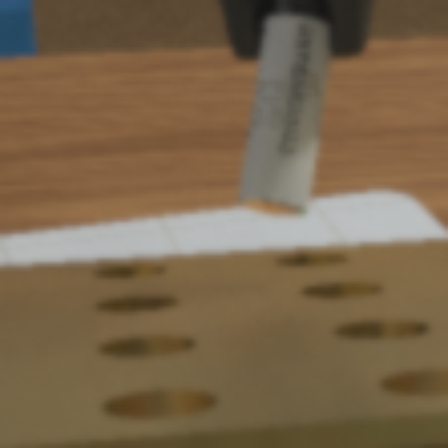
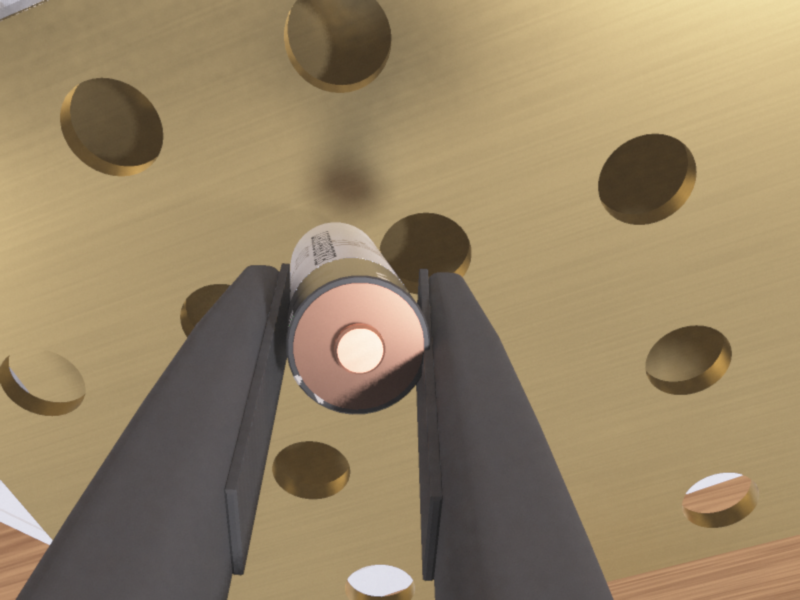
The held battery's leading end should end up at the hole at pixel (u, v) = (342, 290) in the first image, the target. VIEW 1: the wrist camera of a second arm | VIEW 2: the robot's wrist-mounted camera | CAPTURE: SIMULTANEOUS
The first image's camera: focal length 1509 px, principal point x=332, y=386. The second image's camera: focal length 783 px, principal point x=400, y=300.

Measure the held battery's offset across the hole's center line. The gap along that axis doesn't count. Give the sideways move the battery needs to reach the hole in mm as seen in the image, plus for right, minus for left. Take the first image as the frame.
+13.4 mm

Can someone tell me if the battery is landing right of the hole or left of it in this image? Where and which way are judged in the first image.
It's landing left of it.

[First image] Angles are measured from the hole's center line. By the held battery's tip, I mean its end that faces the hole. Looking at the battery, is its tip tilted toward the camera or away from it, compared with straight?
toward

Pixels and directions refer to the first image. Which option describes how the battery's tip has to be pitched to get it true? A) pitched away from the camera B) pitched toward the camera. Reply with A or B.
A

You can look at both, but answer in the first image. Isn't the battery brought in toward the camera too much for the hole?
No

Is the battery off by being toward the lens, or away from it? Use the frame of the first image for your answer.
Away from the lens, 9.1 mm.

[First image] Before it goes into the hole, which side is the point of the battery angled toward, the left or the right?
It's angled toward the left.

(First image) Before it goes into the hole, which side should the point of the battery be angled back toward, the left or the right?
It should be angled back toward the right.

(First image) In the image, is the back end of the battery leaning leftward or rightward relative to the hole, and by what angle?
Rightward, 11°
